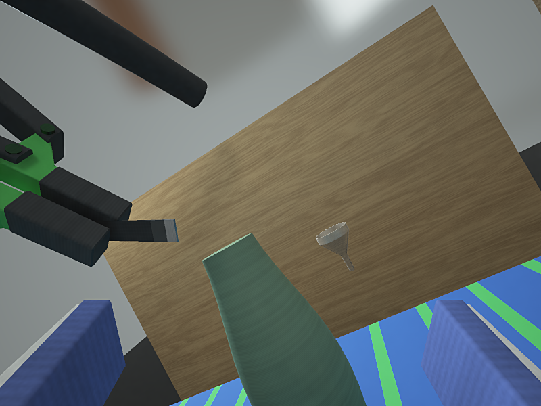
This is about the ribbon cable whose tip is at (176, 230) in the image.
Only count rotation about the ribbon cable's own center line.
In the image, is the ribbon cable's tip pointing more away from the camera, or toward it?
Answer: toward

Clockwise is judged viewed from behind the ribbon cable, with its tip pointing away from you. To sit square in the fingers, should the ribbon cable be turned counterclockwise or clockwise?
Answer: clockwise

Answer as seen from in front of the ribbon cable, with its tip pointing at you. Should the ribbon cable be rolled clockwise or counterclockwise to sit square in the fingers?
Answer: counterclockwise

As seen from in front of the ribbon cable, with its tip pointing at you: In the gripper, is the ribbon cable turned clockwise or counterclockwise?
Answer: clockwise

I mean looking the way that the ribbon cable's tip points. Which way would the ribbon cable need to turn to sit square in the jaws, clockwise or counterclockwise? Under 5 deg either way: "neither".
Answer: clockwise
